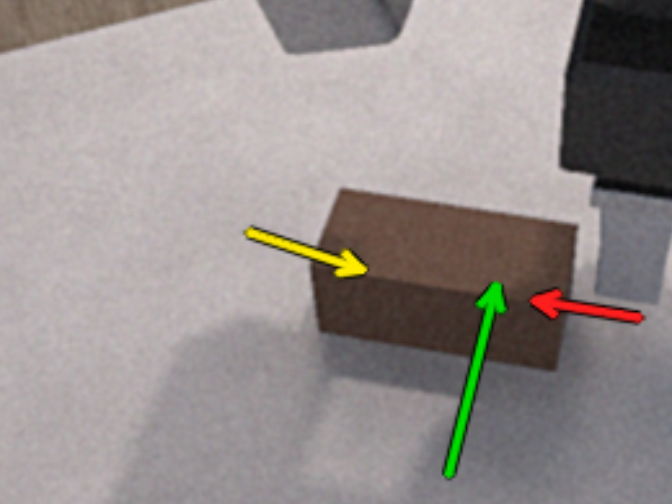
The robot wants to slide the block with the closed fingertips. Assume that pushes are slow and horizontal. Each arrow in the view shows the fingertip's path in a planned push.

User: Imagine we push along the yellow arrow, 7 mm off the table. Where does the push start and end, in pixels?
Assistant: From [249, 232] to [361, 269]

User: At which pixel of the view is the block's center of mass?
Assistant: [447, 278]

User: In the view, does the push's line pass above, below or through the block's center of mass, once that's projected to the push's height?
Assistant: Through it

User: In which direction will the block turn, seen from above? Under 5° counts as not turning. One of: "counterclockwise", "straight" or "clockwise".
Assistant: straight
